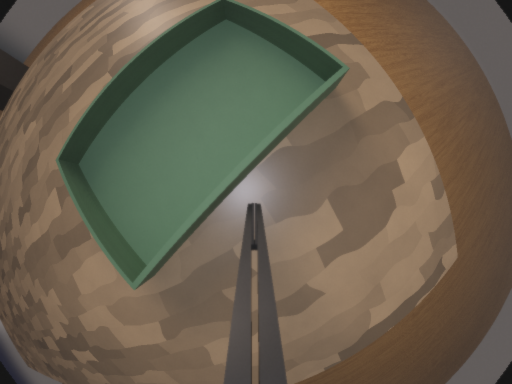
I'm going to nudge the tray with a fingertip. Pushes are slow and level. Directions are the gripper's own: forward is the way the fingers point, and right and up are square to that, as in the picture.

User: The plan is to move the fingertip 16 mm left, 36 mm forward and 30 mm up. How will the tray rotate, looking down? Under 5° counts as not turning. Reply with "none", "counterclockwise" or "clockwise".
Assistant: counterclockwise

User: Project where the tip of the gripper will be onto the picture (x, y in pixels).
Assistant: (229, 134)
